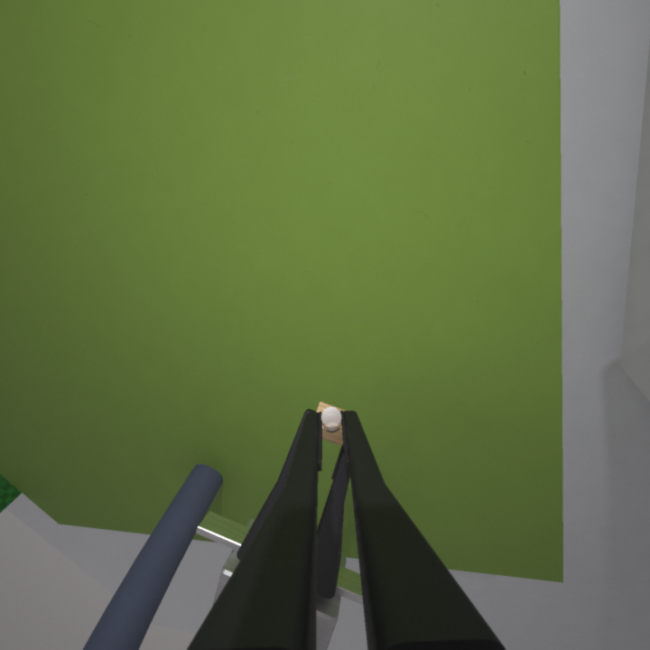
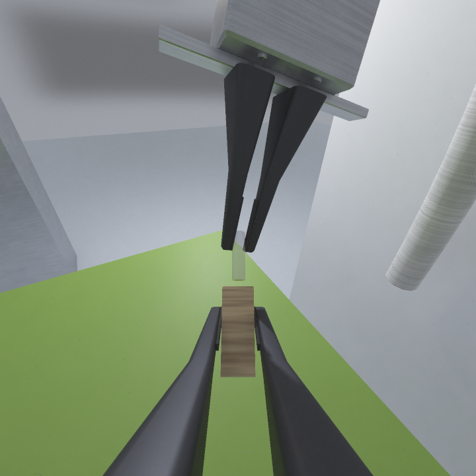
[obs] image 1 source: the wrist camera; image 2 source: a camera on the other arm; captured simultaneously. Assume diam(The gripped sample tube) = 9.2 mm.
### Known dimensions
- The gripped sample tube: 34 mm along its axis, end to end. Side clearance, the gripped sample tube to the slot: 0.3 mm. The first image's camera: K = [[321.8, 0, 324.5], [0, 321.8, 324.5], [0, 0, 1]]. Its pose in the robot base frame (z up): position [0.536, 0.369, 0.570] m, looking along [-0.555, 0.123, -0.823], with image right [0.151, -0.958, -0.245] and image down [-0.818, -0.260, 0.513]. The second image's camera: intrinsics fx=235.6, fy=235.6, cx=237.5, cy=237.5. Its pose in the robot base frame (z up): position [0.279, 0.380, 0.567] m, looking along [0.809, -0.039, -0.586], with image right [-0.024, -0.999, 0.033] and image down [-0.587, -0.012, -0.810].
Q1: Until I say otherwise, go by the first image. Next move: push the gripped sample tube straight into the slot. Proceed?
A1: Yes. It's lined up and straight, so push it straight in.
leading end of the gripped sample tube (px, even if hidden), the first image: (331, 422)
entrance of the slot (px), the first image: (331, 423)
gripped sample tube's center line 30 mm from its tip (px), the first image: (331, 417)
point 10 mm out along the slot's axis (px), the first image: (331, 421)
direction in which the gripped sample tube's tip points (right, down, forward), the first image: [0.02, 0.36, 0.93]
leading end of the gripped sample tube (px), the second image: (238, 280)
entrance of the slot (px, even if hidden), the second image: (238, 287)
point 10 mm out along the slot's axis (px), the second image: (238, 272)
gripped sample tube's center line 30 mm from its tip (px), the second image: (238, 238)
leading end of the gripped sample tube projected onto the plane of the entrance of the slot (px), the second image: (238, 287)
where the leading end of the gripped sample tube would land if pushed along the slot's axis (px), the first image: (331, 423)
